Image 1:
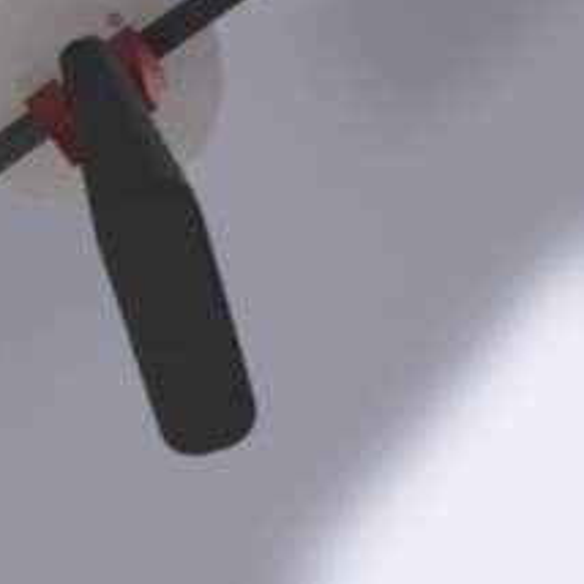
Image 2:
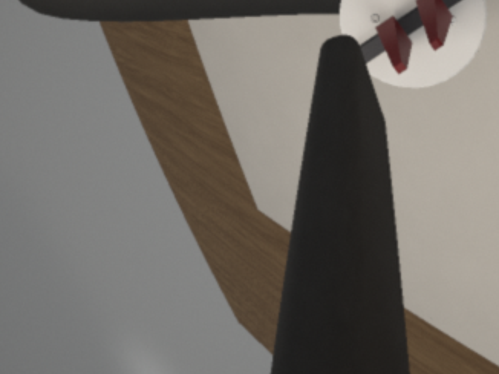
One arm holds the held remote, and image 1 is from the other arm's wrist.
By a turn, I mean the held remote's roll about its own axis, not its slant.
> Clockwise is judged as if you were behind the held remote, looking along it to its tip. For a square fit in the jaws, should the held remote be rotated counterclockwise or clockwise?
clockwise
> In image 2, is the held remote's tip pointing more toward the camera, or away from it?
away
